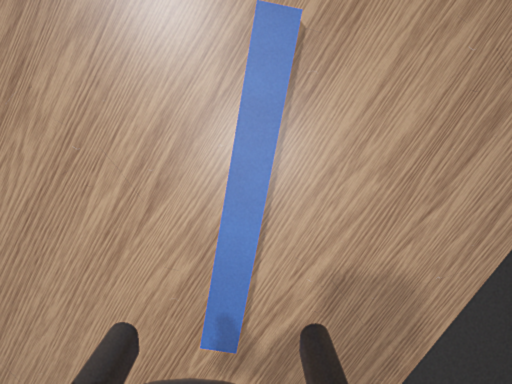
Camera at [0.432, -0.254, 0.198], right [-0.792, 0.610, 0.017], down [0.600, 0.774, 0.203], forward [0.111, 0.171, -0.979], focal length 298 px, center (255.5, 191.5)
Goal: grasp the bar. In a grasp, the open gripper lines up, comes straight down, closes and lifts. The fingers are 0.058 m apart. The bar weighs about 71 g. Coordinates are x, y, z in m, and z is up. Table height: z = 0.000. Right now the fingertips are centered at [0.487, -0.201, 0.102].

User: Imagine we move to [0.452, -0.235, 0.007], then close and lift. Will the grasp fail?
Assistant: No
